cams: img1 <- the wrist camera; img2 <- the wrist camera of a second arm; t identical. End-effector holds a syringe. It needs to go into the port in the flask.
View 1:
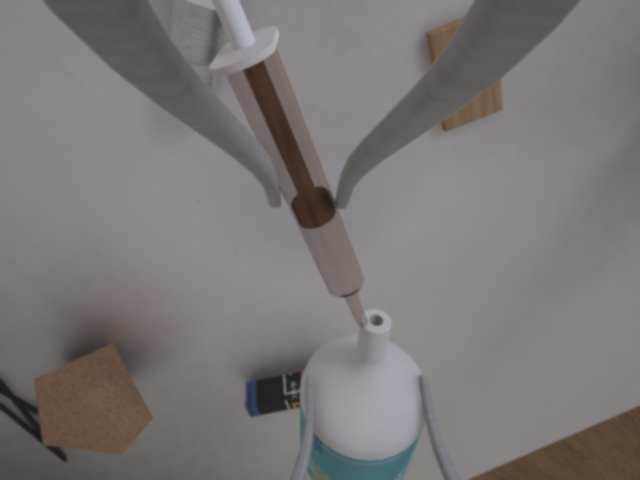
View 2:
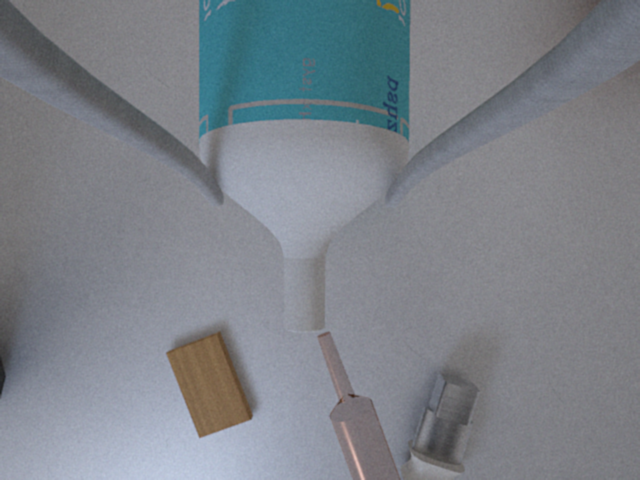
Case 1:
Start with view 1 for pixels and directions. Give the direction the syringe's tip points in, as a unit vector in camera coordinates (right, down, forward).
[0.32, 0.73, 0.61]
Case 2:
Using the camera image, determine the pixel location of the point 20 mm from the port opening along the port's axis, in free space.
[383, 280]
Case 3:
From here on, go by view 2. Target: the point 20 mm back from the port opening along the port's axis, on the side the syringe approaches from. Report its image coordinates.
[304, 399]
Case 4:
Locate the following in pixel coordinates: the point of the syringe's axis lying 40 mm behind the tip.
[373, 471]
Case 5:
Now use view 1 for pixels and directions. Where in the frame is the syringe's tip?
[362, 323]
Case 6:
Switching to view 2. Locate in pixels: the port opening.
[304, 327]
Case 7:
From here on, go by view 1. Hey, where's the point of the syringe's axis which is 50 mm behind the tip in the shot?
[317, 215]
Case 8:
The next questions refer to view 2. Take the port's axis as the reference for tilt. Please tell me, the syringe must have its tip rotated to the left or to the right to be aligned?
To the right.
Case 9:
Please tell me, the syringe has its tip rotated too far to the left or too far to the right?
Too far to the left.
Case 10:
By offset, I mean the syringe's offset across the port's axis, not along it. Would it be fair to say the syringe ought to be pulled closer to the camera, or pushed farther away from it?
pushed
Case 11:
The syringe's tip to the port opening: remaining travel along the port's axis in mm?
1.3 mm
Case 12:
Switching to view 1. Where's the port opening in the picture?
[376, 320]
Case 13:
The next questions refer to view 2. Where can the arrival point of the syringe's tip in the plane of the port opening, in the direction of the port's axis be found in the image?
[323, 329]
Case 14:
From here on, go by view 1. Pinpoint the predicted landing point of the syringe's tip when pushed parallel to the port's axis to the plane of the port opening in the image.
[362, 325]
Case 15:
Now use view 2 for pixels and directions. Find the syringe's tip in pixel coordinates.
[323, 334]
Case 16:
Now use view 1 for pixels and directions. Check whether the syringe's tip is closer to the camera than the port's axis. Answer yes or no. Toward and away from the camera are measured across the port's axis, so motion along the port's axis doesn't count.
Yes
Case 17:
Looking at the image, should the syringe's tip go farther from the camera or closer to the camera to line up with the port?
Farther
